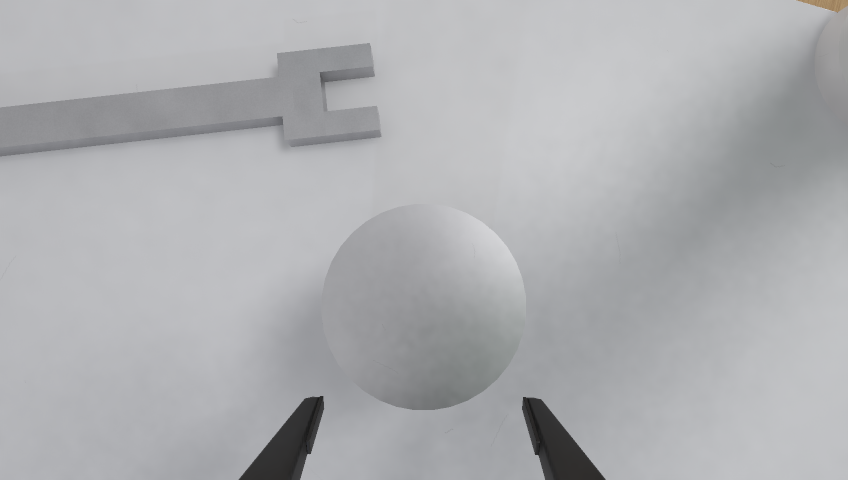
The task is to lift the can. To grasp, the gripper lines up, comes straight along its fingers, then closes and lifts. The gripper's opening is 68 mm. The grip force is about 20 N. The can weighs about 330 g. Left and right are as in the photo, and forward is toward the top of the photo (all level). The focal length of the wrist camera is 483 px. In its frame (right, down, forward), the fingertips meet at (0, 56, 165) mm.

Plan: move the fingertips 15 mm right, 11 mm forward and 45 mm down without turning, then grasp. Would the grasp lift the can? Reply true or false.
false

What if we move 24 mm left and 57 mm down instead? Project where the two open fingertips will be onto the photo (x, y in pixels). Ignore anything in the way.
(296, 371) and (444, 372)

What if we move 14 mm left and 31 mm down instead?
(306, 383) and (473, 384)

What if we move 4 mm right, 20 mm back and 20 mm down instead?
(343, 443) and (522, 444)

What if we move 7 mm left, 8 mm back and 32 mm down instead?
(323, 403) and (489, 404)
